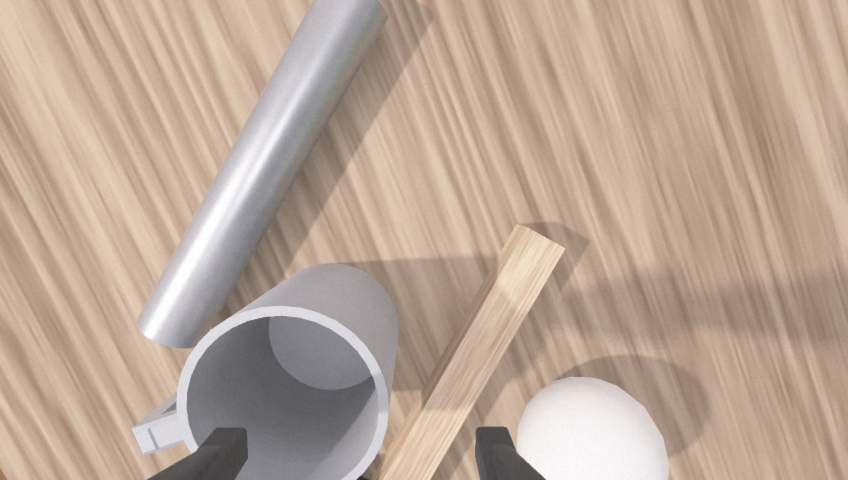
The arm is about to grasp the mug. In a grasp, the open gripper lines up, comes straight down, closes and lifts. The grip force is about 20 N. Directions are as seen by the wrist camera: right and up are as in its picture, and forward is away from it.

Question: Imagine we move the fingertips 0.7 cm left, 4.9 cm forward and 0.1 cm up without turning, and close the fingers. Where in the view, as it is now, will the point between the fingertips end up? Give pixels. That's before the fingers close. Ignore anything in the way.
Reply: (362, 381)

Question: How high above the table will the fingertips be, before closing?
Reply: 6.3 cm

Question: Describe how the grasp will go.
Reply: It's held firmly, and lifts cleanly.
